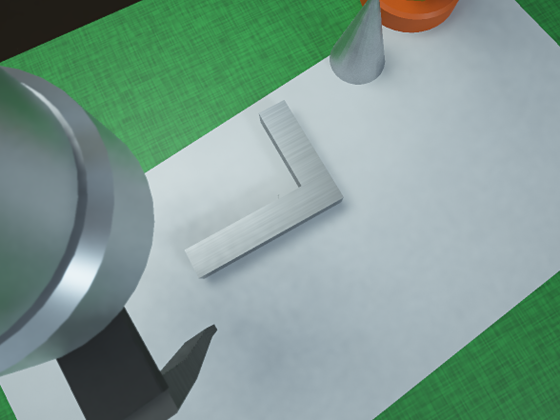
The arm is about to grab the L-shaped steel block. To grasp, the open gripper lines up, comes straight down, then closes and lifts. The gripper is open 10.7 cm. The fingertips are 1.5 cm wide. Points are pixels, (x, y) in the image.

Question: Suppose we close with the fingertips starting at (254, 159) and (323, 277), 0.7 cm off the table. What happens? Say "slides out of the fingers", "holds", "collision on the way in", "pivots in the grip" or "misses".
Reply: holds
